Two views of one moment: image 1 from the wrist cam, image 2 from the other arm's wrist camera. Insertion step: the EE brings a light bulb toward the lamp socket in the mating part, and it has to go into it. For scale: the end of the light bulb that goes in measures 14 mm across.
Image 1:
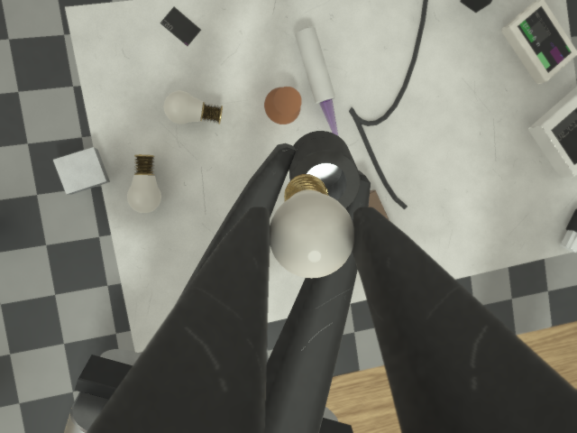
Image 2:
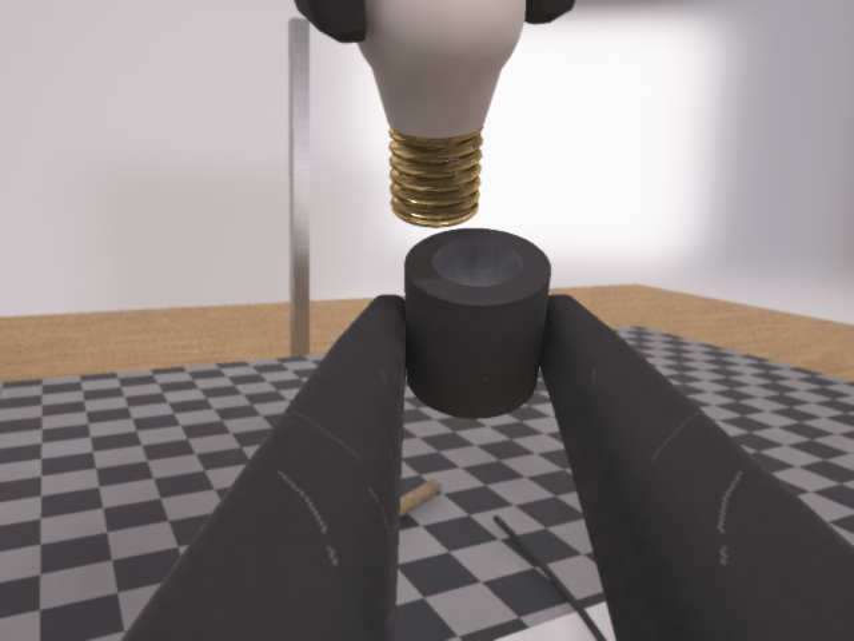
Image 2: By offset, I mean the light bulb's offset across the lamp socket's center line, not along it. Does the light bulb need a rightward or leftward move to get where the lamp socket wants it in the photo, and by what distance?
Rightward, 7.0 mm
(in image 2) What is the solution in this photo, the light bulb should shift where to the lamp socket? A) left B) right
B
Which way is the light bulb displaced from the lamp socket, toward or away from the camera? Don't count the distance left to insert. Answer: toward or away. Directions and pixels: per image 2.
toward
